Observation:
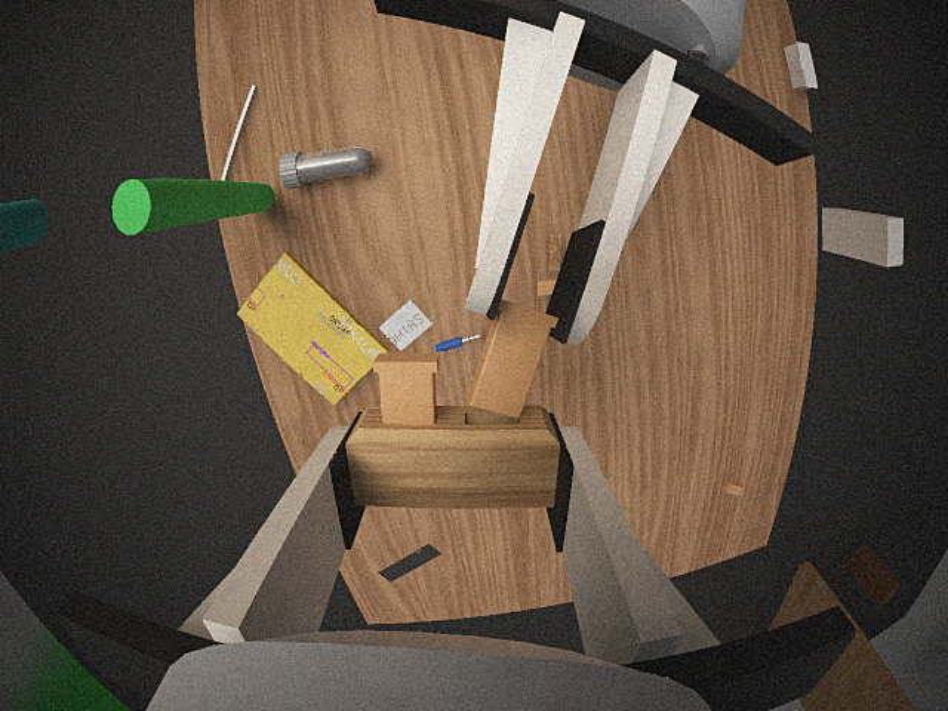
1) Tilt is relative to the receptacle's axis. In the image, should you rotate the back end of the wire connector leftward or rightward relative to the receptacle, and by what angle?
Leftward, 18°
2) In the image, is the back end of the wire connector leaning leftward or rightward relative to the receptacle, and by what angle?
Rightward, 18°
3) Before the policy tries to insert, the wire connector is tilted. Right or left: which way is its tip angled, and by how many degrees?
Left, 18 degrees
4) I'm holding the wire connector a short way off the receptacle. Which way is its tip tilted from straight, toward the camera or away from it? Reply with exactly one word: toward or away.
toward
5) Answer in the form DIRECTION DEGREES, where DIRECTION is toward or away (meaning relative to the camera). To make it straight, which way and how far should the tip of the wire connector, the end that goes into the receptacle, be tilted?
away 9
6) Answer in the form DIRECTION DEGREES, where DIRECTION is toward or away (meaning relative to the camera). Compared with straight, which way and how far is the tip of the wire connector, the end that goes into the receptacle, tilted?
toward 9
